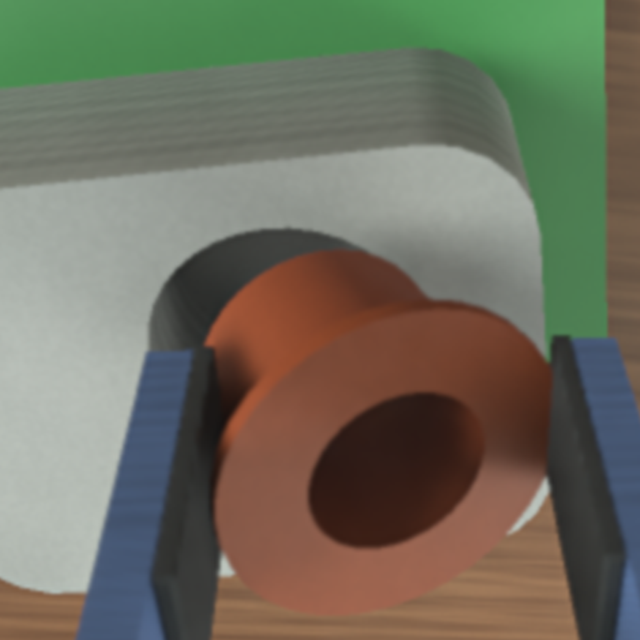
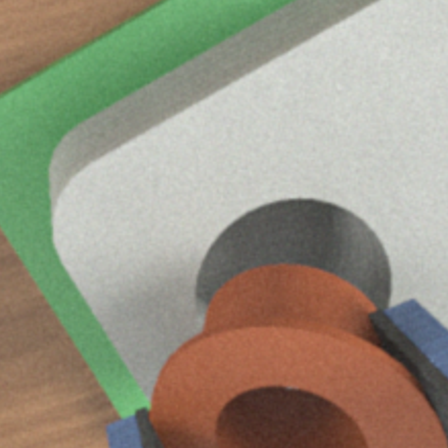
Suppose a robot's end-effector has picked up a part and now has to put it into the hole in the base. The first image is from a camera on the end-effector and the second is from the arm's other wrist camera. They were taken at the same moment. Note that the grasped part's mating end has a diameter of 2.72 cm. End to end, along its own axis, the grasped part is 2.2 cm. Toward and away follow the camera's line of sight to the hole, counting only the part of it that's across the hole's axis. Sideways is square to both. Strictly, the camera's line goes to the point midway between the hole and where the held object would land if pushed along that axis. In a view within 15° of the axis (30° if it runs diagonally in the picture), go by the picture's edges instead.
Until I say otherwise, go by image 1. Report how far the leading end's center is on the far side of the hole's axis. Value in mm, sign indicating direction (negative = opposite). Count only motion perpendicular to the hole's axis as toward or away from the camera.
-3.7
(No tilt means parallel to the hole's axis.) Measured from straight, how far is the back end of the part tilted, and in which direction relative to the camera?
3°, toward the camera
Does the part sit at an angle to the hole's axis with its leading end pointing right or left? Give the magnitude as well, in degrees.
left, 22 degrees
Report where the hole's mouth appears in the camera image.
x=290, y=349
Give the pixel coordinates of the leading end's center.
x=320, y=359
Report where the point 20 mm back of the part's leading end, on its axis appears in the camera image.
x=392, y=464
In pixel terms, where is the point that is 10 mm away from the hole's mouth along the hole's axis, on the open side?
x=286, y=401
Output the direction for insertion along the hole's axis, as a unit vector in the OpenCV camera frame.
[-0.09, -0.62, 0.78]
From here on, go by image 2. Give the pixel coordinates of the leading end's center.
x=293, y=339
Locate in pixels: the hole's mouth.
x=293, y=291
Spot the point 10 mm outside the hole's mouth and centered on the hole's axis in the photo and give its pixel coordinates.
x=316, y=322
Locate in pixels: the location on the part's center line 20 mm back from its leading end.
x=289, y=436
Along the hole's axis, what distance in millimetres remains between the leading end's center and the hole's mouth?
6.9 mm
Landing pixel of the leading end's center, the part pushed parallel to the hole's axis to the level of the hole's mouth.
x=278, y=317
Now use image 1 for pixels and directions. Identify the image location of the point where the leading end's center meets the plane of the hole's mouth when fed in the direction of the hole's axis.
x=321, y=325
